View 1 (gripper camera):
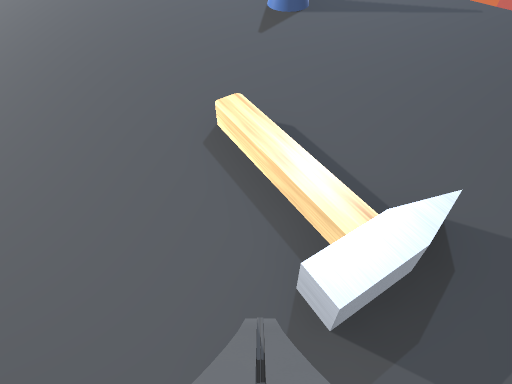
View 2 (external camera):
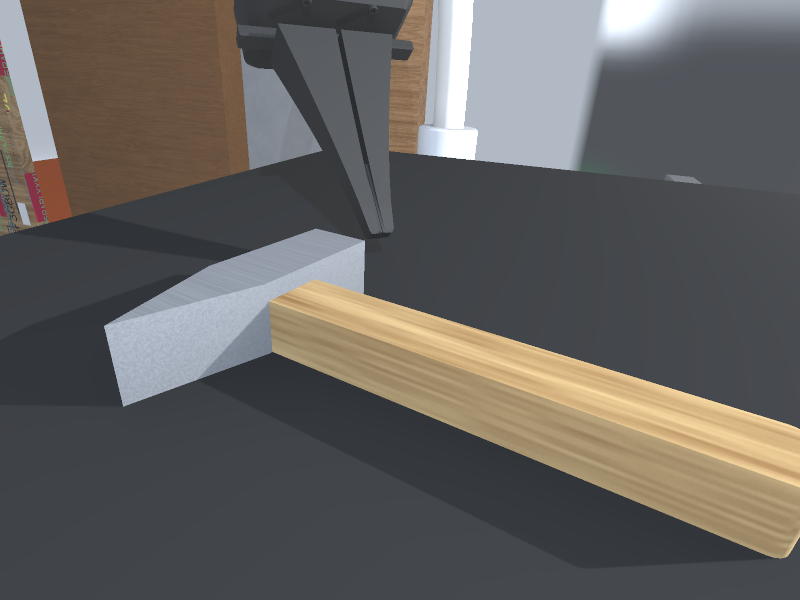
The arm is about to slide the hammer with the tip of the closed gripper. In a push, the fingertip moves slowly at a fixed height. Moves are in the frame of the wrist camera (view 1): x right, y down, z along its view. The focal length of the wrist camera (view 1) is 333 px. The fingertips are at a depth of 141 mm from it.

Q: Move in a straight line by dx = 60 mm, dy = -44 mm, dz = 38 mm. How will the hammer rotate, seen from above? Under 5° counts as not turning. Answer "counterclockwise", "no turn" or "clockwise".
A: clockwise
